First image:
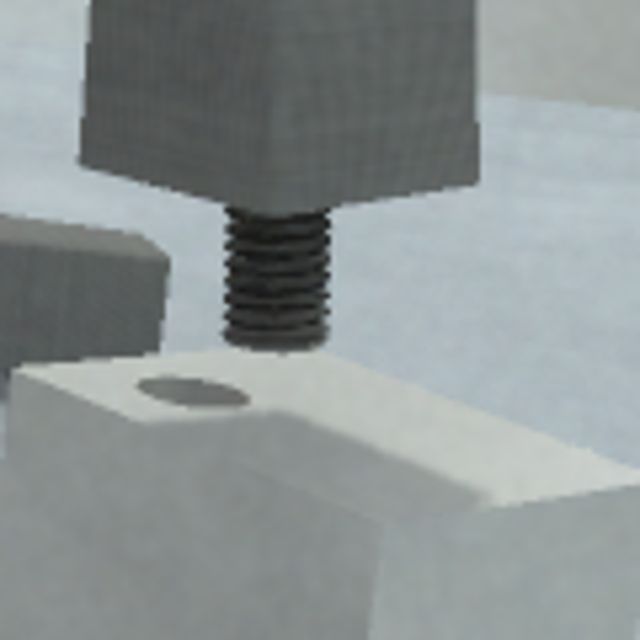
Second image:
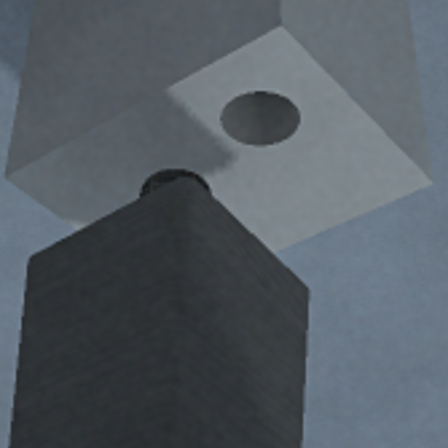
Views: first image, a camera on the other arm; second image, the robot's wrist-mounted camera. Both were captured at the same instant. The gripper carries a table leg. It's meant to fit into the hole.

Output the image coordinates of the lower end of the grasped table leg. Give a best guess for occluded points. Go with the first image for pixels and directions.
(275, 340)
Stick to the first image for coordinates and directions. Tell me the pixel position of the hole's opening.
(193, 392)
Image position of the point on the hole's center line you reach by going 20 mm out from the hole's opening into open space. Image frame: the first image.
(219, 186)
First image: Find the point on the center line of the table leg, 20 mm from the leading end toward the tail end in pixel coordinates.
(281, 121)
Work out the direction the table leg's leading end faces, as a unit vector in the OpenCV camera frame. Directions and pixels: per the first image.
[-0.06, 0.93, 0.35]
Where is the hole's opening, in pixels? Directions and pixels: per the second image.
(260, 119)
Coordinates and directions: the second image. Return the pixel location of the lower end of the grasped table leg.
(176, 192)
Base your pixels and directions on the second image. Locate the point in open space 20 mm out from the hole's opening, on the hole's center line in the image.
(261, 235)
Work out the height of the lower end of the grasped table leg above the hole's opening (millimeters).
8.7
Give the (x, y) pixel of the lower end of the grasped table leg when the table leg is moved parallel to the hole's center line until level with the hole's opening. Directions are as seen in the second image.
(178, 145)
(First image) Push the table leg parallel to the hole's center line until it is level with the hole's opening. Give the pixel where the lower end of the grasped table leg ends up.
(263, 431)
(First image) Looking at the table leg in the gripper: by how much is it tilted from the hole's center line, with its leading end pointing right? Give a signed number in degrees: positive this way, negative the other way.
6
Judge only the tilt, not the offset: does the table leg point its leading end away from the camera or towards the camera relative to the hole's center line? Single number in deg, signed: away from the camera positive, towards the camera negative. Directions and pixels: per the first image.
1
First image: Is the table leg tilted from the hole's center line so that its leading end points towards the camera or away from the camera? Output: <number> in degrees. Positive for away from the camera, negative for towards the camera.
1
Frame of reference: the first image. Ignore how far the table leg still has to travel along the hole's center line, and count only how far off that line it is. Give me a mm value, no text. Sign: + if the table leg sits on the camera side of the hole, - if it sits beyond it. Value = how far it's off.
10.6
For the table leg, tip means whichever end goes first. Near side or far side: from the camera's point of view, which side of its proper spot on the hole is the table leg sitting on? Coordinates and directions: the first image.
Near side
